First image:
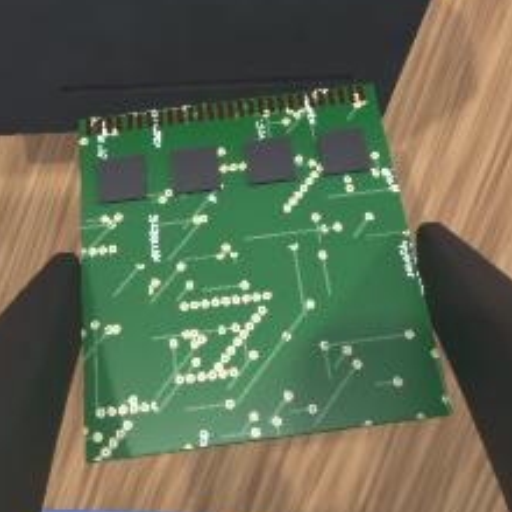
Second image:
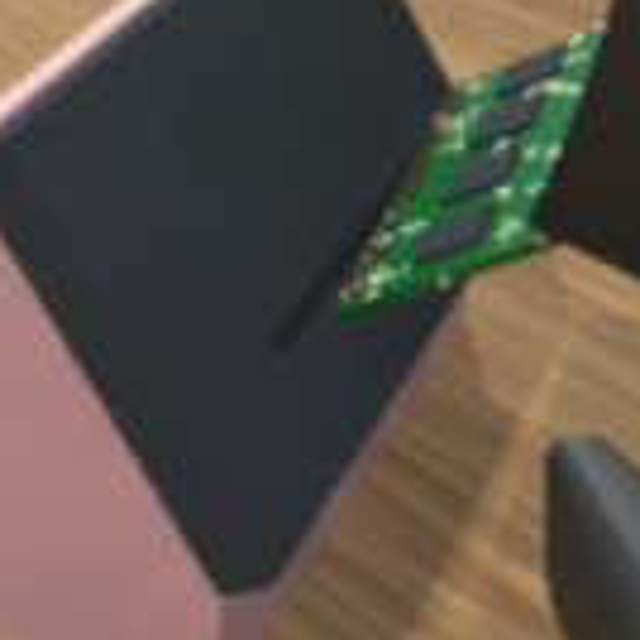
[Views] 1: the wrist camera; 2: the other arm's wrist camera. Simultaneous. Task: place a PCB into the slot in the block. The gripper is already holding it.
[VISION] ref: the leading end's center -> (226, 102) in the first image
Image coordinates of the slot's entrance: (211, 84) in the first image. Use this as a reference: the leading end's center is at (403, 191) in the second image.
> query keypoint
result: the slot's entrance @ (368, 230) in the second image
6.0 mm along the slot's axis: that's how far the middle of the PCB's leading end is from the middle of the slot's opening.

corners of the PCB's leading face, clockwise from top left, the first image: (83, 118), (367, 83), (367, 87), (85, 122)
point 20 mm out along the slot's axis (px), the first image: (217, 172)
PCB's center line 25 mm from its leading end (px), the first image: (241, 219)
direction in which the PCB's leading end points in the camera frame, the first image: [-0.12, -0.86, 0.49]
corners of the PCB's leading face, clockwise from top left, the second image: (454, 87), (459, 96), (342, 317), (335, 307)
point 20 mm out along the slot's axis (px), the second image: (498, 184)
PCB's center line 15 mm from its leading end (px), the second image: (503, 153)
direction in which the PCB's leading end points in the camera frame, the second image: [-0.77, 0.32, 0.56]
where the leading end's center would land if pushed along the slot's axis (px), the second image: (366, 205)
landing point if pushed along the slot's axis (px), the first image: (224, 77)

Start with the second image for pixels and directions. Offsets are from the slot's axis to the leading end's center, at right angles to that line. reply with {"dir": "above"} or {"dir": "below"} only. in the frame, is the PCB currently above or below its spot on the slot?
{"dir": "above"}

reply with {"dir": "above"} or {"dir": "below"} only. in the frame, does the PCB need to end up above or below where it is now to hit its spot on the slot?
{"dir": "below"}

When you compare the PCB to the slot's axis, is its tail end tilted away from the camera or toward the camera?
away

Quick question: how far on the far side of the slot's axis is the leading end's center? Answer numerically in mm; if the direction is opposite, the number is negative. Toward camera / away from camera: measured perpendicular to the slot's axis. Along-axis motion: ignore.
1.7

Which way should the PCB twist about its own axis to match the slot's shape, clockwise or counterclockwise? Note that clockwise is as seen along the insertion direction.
clockwise

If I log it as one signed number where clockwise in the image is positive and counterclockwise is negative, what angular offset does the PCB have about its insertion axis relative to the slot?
-4°
